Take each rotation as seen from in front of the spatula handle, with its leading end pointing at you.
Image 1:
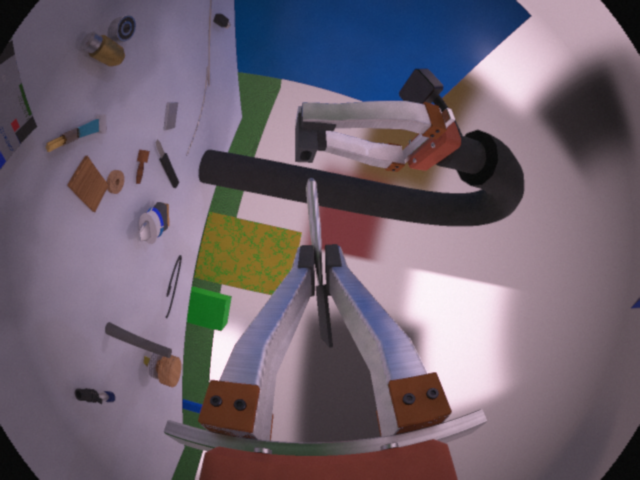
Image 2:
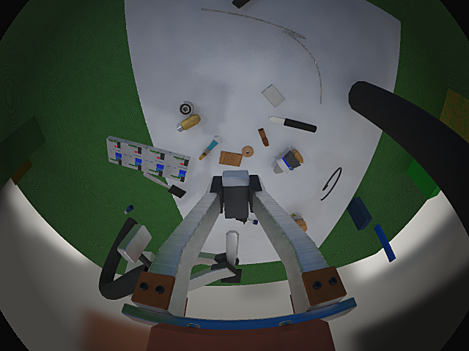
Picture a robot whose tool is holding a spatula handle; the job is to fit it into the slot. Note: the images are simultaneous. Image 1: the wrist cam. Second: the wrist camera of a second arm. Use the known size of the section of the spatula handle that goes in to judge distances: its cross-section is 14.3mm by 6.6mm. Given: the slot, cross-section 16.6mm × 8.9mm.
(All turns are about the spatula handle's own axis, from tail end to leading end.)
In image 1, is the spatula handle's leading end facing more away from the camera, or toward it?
Away
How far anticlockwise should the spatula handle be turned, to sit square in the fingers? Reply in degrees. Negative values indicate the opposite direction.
-10.2
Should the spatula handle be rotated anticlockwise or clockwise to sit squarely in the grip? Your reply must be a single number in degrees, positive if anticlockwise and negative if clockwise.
-10.2
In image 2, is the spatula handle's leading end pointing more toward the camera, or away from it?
Toward
